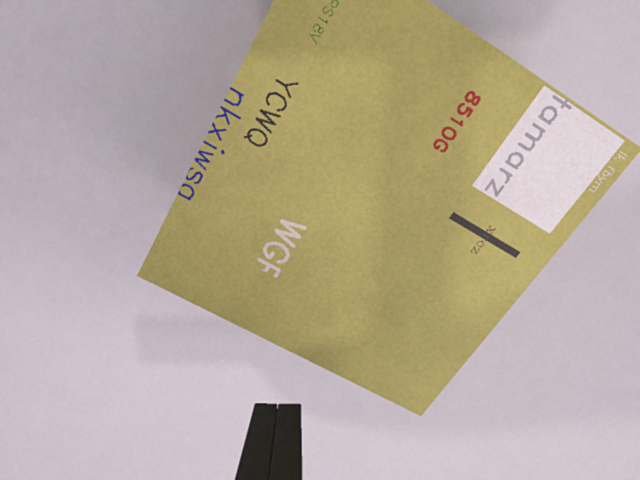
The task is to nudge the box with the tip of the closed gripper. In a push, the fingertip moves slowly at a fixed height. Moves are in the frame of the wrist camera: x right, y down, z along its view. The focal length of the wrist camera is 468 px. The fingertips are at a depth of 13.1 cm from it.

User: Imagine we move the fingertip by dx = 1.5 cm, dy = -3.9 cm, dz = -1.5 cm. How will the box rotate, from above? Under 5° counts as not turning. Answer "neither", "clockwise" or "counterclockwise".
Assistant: neither

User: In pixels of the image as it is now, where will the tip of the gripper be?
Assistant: (332, 291)

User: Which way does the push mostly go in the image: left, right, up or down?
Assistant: up

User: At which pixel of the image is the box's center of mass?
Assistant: (365, 184)
